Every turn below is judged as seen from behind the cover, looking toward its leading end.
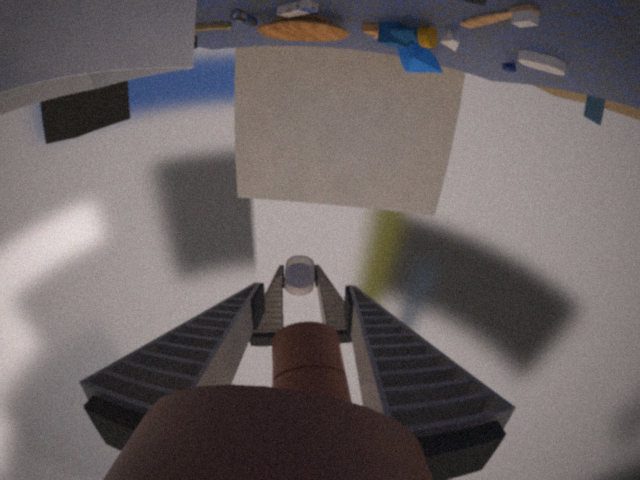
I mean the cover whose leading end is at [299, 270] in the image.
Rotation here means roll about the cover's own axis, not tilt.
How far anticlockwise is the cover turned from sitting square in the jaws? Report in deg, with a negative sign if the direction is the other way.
+6
